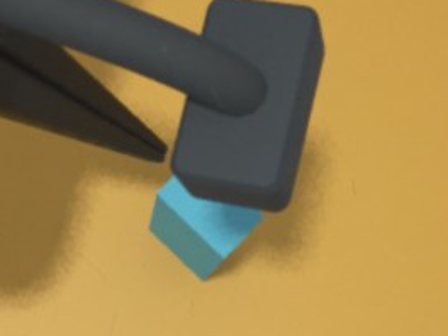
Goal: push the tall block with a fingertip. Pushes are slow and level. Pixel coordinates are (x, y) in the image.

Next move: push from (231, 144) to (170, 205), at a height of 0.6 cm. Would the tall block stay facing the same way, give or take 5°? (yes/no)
no
